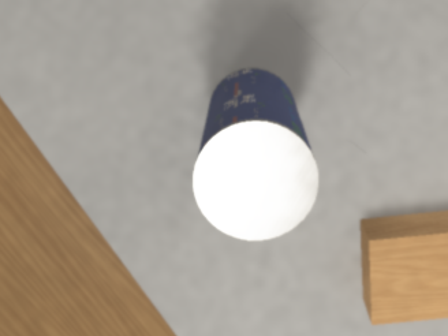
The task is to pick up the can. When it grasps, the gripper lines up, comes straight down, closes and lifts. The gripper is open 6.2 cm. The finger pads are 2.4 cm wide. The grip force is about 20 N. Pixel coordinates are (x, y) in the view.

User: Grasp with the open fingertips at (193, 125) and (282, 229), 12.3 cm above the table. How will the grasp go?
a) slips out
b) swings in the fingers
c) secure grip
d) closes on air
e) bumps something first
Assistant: c
